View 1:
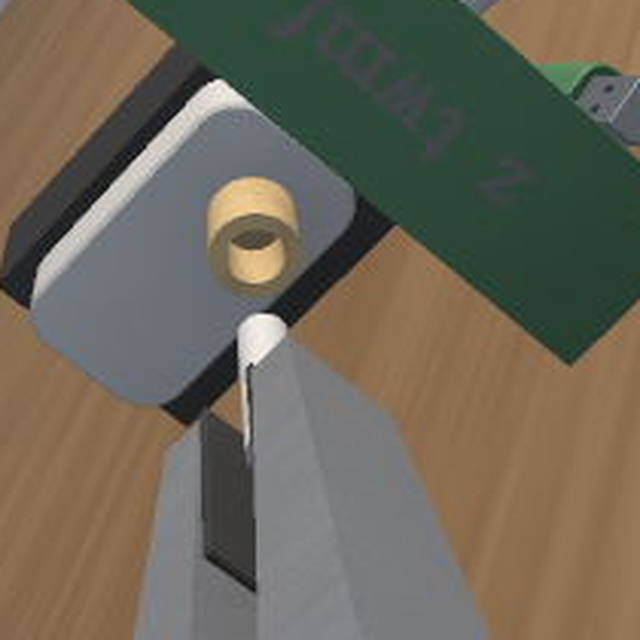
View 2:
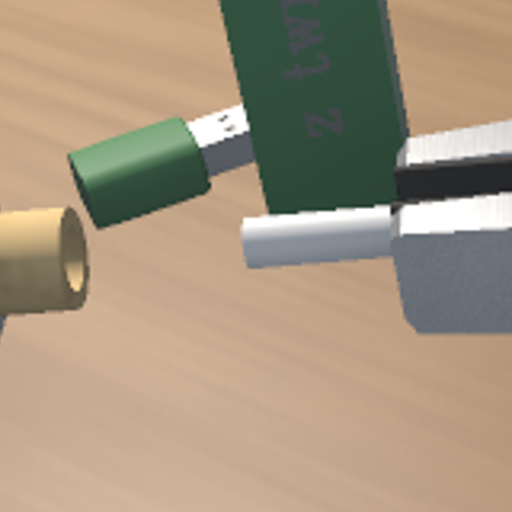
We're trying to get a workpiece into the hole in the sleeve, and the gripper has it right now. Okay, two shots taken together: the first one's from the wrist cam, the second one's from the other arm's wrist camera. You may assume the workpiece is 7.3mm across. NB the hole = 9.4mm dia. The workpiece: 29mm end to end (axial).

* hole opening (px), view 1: (255, 256)
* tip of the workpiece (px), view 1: (263, 336)
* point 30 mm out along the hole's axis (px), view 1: (265, 353)
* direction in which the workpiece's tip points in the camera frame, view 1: [0.00, -0.41, 0.91]
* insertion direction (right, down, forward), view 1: [0.00, -0.41, 0.91]
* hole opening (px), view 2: (74, 258)
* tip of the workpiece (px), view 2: (247, 243)
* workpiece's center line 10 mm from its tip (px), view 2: (316, 237)
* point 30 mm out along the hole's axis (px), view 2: (281, 240)
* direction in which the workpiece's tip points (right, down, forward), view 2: [-1.00, 0.08, 0.03]
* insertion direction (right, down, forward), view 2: [-1.00, 0.09, 0.03]
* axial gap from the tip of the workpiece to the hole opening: 25.2 mm
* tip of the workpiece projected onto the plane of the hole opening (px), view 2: (74, 258)
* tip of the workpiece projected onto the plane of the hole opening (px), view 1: (255, 256)
